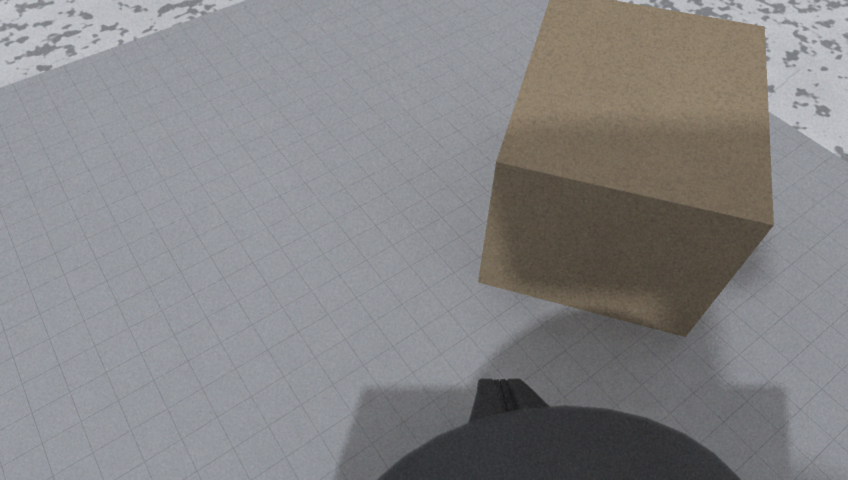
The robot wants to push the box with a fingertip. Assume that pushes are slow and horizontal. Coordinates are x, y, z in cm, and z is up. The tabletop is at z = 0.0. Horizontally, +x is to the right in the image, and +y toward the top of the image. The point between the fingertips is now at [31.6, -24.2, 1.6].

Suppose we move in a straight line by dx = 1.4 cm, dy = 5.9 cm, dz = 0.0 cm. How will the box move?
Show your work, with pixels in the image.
The push goes from [499, 391] to [529, 209].
In the image, it goes mostly up.
The center of mass is at [617, 158]. Projected to the push's height, it's at [607, 182].
The push's line passes left of the center of mass.
Pushing up, left of the center of mass, turns it clockwise.
Answer: It slides, and turns clockwise by about 15° (seen from above).

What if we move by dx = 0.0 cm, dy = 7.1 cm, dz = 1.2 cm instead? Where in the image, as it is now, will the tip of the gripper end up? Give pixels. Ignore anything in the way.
[485, 152]

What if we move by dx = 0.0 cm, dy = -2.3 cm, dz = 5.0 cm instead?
[544, 412]

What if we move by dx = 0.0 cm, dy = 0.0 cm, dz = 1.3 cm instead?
[505, 370]

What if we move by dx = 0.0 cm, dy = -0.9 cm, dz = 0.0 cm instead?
[501, 428]

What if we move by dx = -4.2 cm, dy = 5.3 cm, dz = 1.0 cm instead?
[344, 202]

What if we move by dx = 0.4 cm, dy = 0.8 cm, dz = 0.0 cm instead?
[510, 361]
